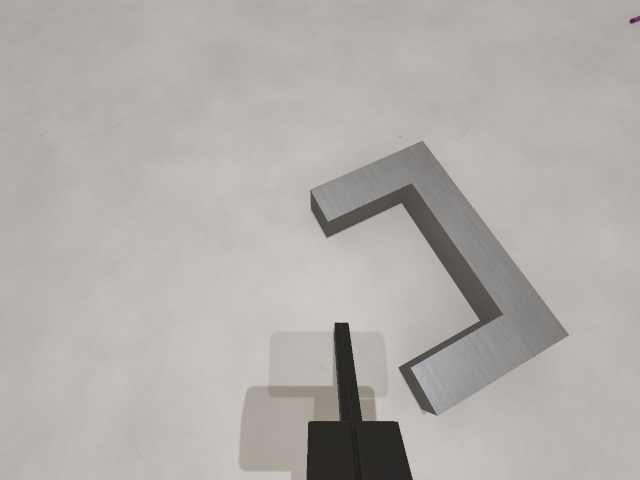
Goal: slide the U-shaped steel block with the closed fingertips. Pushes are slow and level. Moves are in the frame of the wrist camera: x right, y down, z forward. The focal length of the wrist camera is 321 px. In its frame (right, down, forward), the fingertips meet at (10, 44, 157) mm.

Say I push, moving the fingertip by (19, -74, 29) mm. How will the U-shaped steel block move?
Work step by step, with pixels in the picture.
The push goes from (341, 329) to (371, 188).
In the picture, it goes mostly up.
The center of mass is at (436, 255).
The push's line passes left of the center of mass.
Pushing up, left of the center of mass, turns it clockwise.
Answer: It slides, and turns clockwise by about 15° (seen from above).

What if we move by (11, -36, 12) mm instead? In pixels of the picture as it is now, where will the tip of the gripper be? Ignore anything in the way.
(360, 255)
